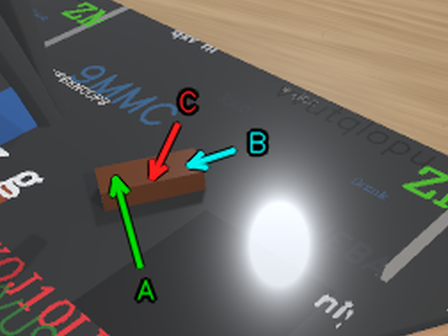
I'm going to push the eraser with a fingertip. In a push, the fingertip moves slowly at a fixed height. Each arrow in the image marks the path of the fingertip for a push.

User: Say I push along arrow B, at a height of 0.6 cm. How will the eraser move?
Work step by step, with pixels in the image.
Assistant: The push goes from (233, 150) to (189, 164).
In the image, it goes mostly left.
The center of mass is at (150, 178).
The push's line passes through the center of mass.
Pushing left, through the center of mass, slides it with almost no turn.
Answer: It slides along with almost no turn.
